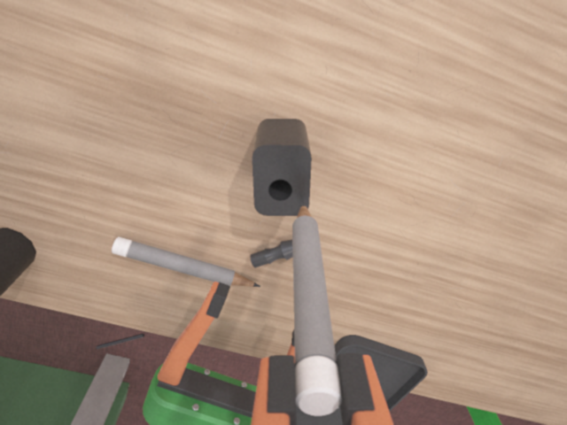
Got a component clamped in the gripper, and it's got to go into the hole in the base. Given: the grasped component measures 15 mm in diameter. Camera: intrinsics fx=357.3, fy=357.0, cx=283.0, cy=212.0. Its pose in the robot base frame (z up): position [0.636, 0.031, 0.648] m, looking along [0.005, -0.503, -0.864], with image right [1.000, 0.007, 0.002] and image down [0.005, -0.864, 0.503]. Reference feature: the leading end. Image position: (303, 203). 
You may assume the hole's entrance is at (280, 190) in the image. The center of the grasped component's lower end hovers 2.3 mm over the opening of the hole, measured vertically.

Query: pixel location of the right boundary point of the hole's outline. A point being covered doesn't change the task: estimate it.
(292, 189)

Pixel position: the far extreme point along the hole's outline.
(281, 200)

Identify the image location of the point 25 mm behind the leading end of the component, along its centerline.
(304, 224)

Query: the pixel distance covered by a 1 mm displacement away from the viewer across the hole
1.4

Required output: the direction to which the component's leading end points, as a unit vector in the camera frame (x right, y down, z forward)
[0.01, -0.51, 0.86]

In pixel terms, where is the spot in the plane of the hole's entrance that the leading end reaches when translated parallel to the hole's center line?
(303, 202)

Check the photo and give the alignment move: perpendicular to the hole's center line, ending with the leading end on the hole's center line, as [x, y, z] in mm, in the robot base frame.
[-15.0, 8.7, 0.0]

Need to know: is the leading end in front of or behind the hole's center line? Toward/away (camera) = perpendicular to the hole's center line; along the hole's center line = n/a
behind

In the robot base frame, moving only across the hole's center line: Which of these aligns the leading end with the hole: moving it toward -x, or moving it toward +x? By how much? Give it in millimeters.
15.0 mm -x

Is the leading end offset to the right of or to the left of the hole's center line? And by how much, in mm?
14.4 mm right

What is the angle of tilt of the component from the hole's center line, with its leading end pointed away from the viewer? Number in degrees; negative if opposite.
0

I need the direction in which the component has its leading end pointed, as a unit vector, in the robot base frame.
[0.01, 0.00, -1.00]

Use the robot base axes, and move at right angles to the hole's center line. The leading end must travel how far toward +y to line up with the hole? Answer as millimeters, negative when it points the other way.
8.7
